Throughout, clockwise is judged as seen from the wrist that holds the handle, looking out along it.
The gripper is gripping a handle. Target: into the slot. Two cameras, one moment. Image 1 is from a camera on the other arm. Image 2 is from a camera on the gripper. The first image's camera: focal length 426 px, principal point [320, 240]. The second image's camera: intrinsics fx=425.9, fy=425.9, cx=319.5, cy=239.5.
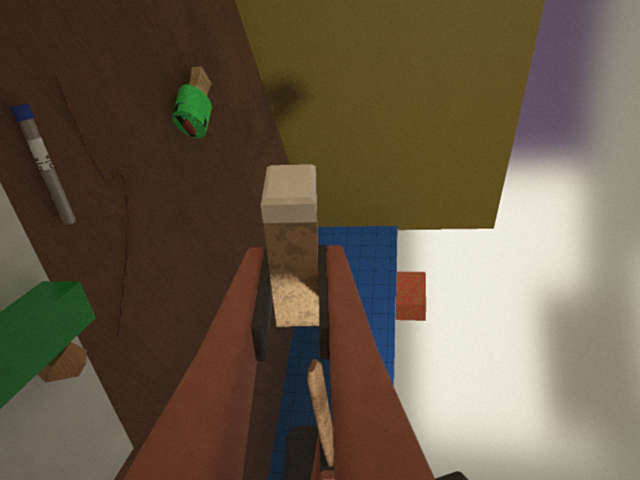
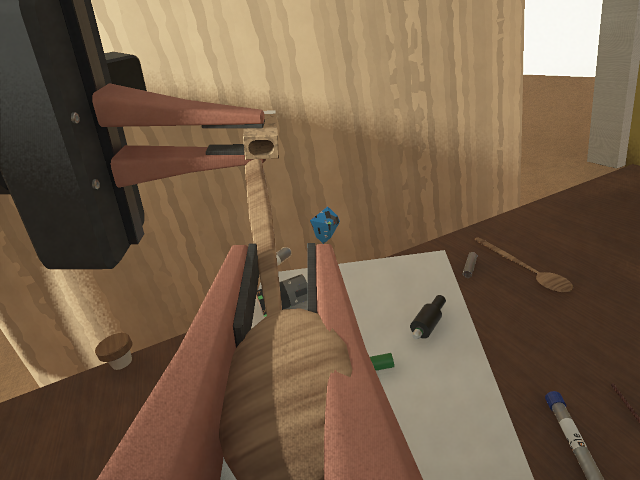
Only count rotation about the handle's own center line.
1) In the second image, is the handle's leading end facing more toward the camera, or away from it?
Away
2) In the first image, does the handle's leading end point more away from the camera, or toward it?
Toward
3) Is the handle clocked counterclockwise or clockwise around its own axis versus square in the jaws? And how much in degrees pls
22° counterclockwise
